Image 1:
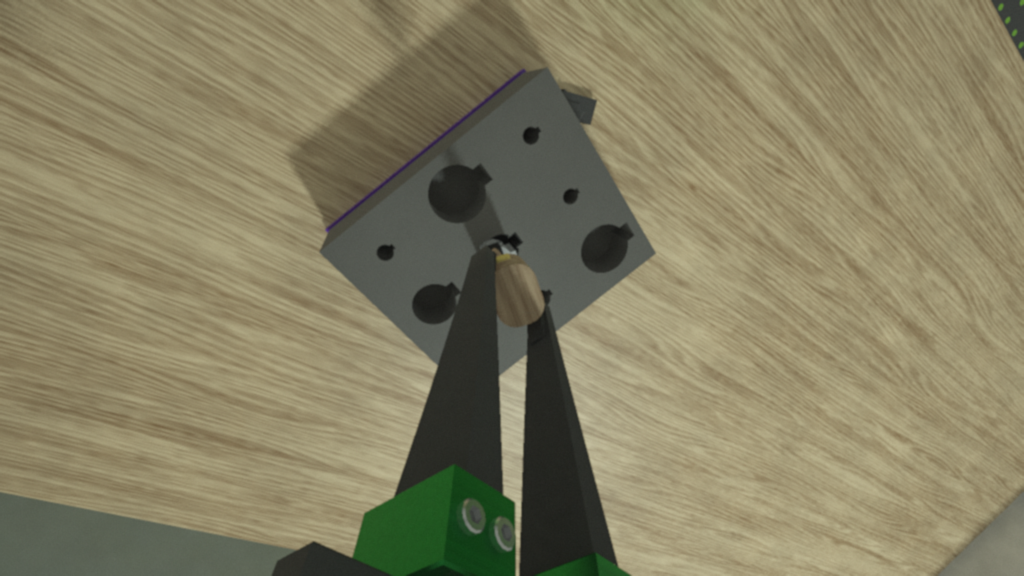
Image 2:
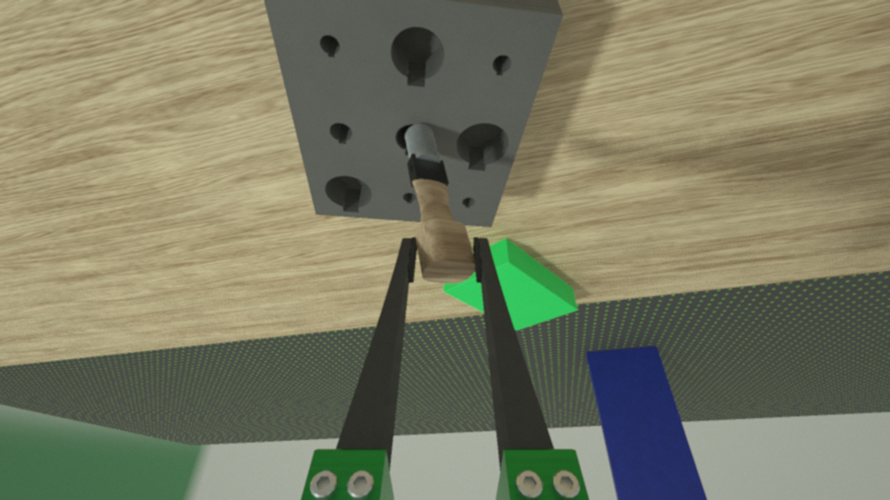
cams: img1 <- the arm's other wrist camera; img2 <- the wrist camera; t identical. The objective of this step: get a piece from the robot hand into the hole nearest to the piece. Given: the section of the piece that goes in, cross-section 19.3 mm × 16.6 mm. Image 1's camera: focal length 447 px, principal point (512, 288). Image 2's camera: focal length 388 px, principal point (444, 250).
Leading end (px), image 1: (492, 253)
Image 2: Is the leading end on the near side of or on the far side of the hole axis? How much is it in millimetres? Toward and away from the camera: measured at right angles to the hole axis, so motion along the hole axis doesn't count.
5.2 mm to the near side
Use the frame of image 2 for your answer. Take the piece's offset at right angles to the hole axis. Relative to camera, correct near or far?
Far
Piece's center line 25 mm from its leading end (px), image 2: (425, 164)
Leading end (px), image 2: (419, 134)
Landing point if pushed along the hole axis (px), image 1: (491, 251)
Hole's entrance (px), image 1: (502, 250)
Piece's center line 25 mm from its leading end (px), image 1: (497, 261)
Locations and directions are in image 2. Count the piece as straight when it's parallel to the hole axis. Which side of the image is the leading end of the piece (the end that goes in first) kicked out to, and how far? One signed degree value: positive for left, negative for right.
10°
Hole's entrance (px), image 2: (412, 138)
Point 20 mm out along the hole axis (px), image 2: (411, 161)
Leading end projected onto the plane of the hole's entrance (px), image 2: (419, 132)
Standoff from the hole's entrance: 2.4 mm
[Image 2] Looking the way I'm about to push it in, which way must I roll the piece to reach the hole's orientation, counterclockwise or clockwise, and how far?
Counterclockwise, 18°.
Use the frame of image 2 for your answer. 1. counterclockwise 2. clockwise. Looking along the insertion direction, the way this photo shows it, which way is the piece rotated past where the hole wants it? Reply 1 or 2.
2
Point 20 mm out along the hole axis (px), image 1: (510, 261)
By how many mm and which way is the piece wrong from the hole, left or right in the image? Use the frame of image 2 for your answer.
3.6 mm right
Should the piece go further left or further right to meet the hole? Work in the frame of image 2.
left
